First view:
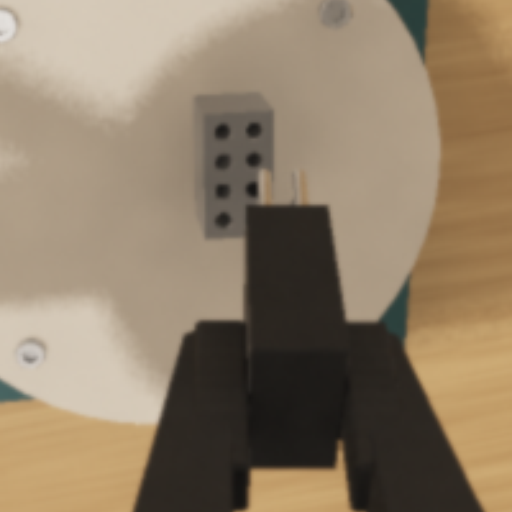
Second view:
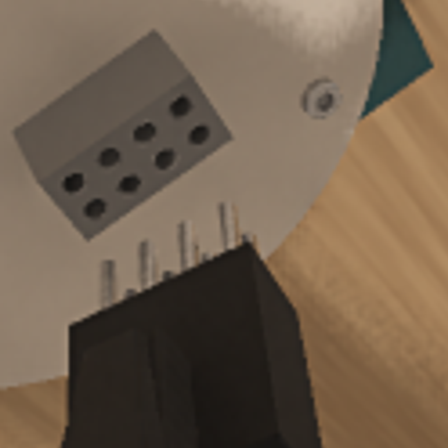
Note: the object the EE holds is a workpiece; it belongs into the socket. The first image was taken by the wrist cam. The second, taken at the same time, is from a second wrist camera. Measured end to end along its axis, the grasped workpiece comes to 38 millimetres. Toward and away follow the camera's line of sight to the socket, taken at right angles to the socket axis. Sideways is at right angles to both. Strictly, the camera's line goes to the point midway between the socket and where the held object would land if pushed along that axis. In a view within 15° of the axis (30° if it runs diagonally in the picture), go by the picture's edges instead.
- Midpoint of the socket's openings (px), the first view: (238, 176)
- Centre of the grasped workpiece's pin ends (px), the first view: (279, 216)
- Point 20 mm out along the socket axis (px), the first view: (263, 223)
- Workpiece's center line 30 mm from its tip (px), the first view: (291, 363)
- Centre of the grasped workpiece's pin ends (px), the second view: (177, 253)
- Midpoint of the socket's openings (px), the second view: (138, 160)
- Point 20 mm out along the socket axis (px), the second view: (202, 259)
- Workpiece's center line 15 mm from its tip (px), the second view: (185, 343)
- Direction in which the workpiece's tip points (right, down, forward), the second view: [0.01, -0.58, 0.82]
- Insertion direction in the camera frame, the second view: [-0.30, -0.55, 0.78]
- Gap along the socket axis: 12.8 mm
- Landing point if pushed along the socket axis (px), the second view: (139, 191)
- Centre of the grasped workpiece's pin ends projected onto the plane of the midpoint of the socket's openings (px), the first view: (262, 187)
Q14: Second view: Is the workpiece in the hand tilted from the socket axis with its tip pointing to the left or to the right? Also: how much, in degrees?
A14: Right, 16.1 degrees
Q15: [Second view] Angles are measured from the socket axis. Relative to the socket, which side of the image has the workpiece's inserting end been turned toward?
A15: Right
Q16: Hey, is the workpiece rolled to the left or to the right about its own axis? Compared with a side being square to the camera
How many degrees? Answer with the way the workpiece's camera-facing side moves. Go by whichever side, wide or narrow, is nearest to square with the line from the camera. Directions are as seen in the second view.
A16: Left, 25.5 degrees
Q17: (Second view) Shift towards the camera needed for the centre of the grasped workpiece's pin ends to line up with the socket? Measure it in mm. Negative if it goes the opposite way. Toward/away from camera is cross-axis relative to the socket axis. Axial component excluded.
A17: 4.1
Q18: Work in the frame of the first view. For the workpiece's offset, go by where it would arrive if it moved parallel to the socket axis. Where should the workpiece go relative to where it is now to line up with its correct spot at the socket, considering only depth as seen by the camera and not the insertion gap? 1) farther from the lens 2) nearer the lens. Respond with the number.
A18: 2
